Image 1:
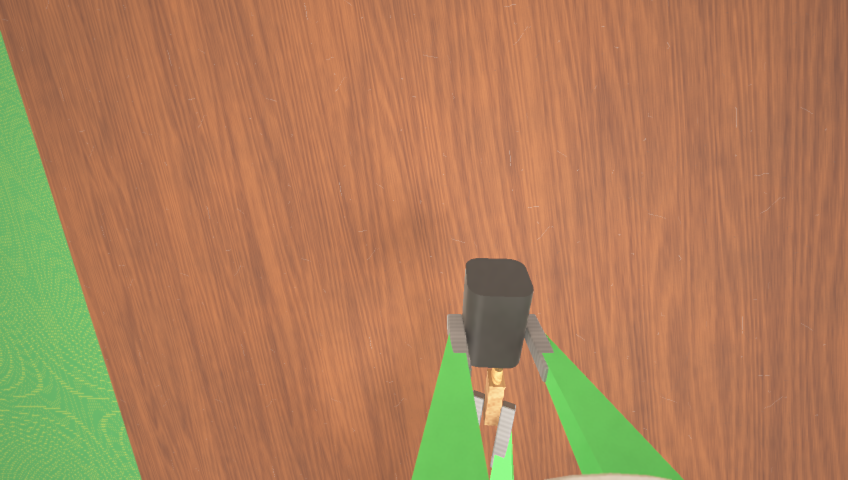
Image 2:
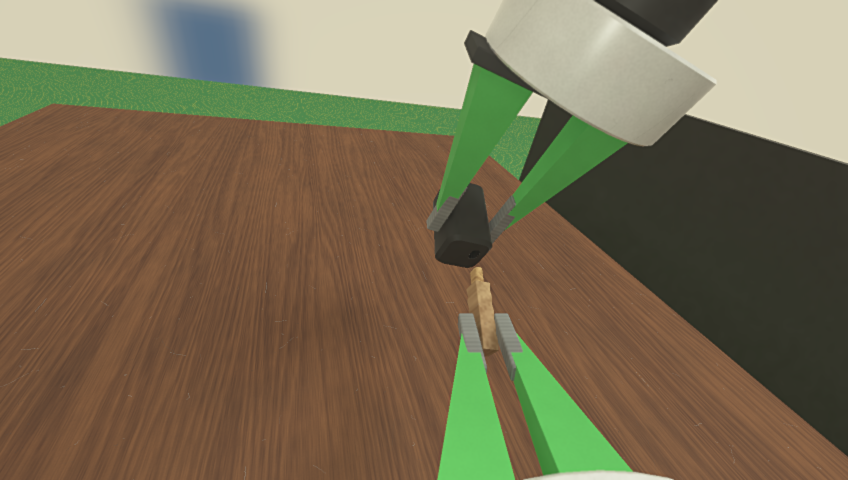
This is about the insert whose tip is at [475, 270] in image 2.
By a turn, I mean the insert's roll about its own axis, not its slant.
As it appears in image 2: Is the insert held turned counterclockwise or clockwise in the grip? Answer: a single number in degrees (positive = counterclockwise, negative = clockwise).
-19
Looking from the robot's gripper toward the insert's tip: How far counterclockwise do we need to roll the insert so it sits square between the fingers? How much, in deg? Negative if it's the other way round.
19
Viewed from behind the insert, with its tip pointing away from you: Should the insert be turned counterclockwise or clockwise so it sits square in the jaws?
Counterclockwise
